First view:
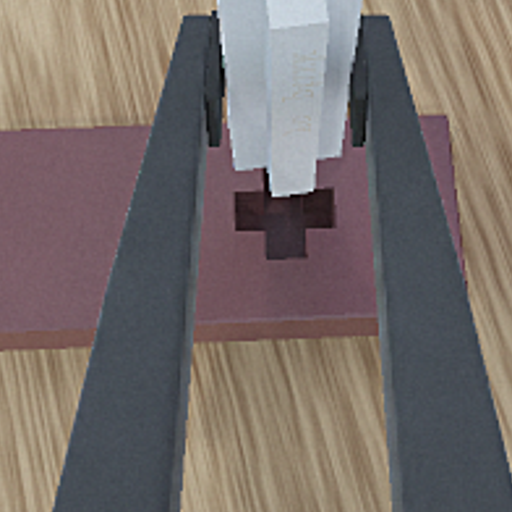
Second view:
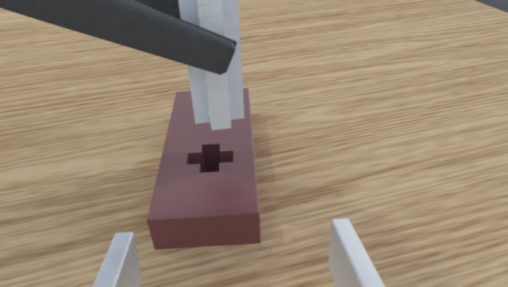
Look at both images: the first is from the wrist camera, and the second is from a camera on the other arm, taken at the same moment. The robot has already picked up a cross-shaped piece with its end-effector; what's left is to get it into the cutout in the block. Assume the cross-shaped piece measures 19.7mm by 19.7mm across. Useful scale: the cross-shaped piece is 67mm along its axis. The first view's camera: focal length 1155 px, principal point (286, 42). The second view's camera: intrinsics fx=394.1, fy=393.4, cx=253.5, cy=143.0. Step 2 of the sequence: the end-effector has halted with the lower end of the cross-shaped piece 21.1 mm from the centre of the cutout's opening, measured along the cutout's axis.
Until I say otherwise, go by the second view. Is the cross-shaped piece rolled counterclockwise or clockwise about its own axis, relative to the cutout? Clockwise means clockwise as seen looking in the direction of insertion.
Counterclockwise
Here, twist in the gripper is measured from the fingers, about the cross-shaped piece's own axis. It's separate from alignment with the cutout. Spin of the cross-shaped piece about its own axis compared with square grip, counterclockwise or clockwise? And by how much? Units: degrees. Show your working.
Across its leading end, its midline runs from (195, 118) to (243, 113)
Square in the fingers, that would run from (195, 116) to (243, 115)
So it's rolled about 9° counterclockwise
Answer: Counterclockwise, 9°
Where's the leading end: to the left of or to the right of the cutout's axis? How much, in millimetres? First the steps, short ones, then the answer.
Leading end at (219, 116), cutout at (210, 157)
Gap along the axis ≈ 21.1 mm
Pushed straight in, it lands at (223, 156)
Its miss has a component of 12.9 px right
Scale that way ≈ 2.28 px/mm
Offset = 12.9 / 2.28 = 5.7 mm
Answer: Right, 5.7 mm
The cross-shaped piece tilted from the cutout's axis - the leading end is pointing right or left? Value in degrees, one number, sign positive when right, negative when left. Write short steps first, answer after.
Leading end at (219, 116)
30 mm back along its center line: (212, 45)
If it were straight, that would be at (212, 45)
The difference has a component of 0.0 px right
At about 2.75 px/mm, that's 0.0 / 2.75 = 0.0 mm
Its back end leans asin(0.0 / 30) = 0° that way
Answer: 0
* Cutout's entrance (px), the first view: (284, 209)
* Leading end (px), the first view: (284, 144)
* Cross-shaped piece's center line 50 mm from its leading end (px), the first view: (287, 19)
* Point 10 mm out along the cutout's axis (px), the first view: (285, 193)
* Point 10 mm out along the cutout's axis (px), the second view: (207, 138)
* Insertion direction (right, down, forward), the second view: [0.03, 0.81, 0.58]
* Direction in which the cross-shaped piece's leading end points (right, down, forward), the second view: [0.03, 0.81, 0.58]
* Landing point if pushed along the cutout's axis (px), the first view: (283, 182)
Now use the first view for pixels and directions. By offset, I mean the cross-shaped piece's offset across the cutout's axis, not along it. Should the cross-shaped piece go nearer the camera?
Yes
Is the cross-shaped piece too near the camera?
No
